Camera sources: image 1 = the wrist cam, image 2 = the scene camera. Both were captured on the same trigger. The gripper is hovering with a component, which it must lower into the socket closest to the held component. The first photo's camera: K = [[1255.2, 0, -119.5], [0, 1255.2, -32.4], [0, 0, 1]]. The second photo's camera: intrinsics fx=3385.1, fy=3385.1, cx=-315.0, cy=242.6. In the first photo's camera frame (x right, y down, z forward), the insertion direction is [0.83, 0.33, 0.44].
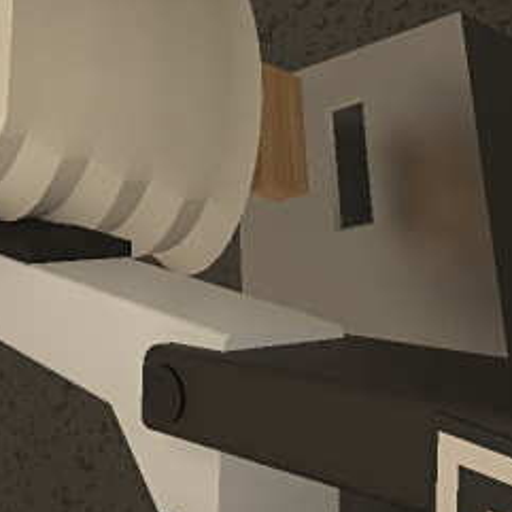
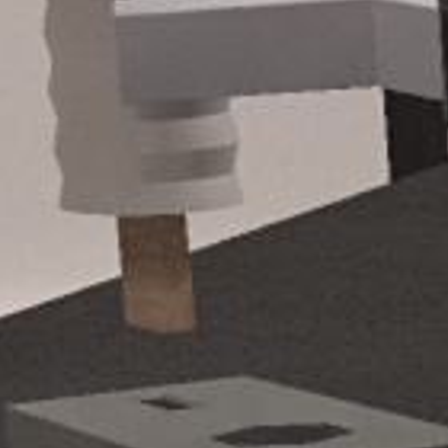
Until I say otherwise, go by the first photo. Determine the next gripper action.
It's lined up and straight, so slide it straight in.

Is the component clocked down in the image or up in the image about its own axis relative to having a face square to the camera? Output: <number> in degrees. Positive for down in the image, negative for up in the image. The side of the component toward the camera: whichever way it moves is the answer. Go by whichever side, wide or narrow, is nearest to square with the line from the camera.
-31
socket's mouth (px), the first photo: (348, 163)
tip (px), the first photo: (291, 140)
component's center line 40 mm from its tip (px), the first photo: (53, 48)
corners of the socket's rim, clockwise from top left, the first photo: (329, 110), (358, 100), (369, 219), (338, 227)
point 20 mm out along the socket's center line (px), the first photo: (243, 121)
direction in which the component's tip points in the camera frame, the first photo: [0.84, 0.33, 0.43]
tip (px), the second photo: (160, 327)
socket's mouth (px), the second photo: (166, 401)
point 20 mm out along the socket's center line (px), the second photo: (156, 266)
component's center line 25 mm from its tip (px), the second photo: (145, 157)
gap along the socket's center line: 11.0 mm
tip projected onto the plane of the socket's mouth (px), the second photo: (166, 401)
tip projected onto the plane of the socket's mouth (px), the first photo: (348, 162)

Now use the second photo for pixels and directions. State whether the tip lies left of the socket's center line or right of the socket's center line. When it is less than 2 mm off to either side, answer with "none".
none
